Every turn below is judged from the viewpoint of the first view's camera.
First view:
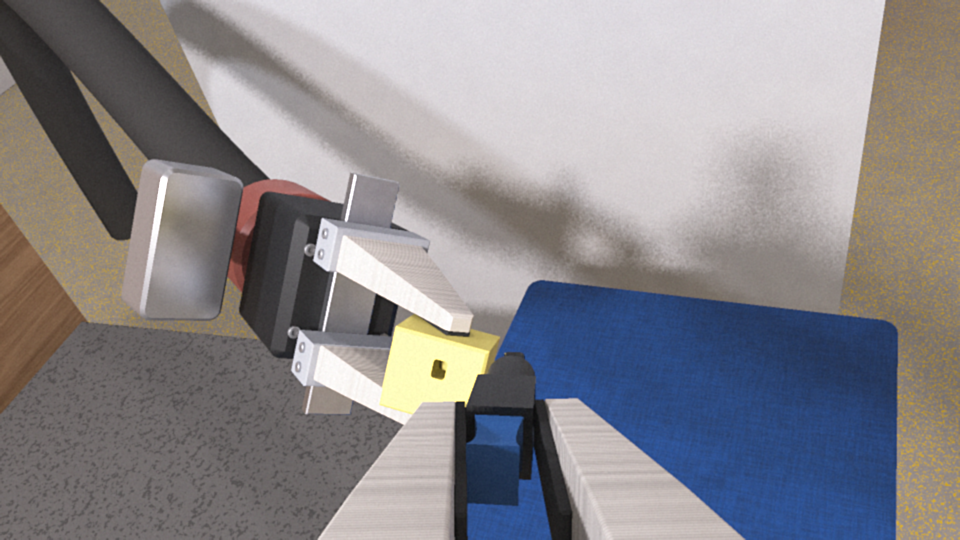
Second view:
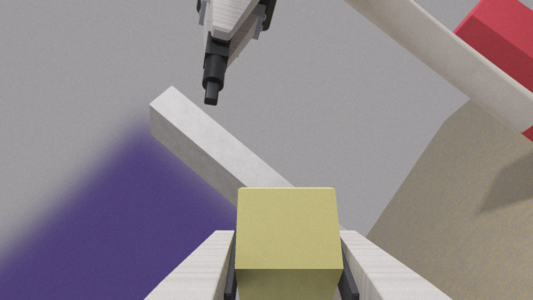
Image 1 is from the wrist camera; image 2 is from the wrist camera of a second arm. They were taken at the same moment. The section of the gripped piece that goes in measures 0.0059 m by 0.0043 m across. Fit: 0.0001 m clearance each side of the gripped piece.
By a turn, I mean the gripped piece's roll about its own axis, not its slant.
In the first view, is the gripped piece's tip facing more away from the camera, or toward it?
away
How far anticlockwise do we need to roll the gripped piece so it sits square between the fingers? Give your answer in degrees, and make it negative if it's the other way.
2
